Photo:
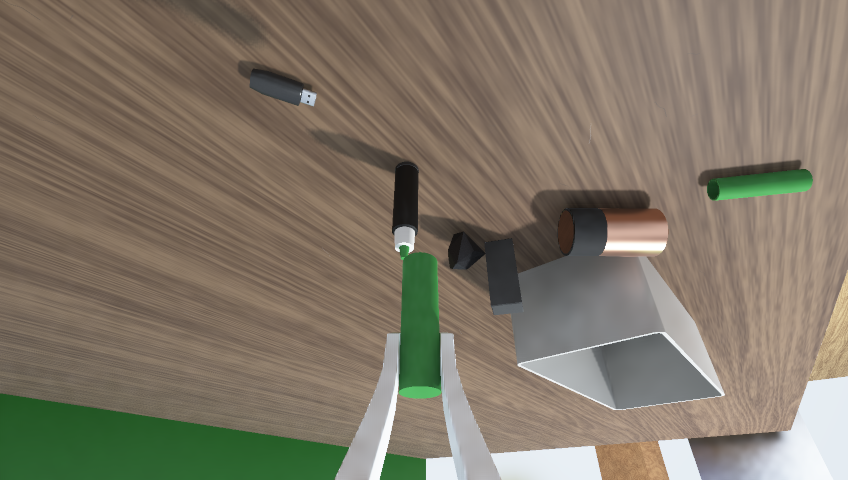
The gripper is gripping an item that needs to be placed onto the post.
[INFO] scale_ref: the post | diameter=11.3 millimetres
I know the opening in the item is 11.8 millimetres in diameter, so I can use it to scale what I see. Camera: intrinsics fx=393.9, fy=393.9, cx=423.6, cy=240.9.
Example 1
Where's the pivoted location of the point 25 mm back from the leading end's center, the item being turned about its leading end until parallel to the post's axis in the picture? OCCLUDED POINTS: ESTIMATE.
(419, 319)

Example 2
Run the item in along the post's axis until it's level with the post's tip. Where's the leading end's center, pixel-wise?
(420, 209)

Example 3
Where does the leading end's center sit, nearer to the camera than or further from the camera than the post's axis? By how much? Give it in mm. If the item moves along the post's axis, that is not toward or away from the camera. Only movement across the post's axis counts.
41 mm nearer

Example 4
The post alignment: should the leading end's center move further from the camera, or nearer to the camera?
further

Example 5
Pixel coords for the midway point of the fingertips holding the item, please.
(420, 339)

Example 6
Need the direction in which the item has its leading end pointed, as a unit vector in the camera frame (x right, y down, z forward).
[-0.01, -0.80, 0.60]

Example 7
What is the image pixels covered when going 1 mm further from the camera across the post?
1.0

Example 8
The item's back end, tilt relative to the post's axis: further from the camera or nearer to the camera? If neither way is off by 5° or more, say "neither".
neither

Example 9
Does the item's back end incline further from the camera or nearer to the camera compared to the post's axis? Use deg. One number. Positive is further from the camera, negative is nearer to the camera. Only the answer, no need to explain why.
-2

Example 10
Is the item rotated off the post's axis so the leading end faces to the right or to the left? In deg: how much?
0°

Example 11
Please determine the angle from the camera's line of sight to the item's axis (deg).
56

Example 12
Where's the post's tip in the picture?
(403, 258)

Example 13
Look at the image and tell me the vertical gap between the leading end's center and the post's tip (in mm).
27
